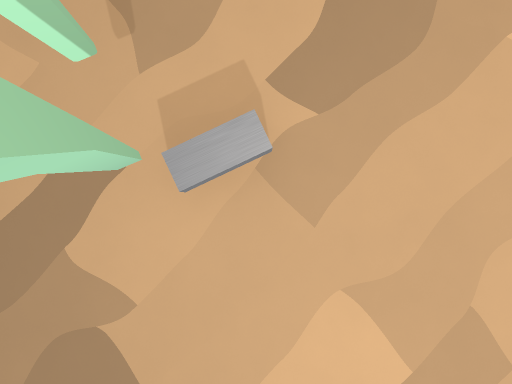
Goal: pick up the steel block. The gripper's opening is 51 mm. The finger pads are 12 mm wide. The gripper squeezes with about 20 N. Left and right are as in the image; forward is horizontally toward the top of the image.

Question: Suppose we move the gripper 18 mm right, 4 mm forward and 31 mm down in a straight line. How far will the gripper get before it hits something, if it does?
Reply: About 24 mm
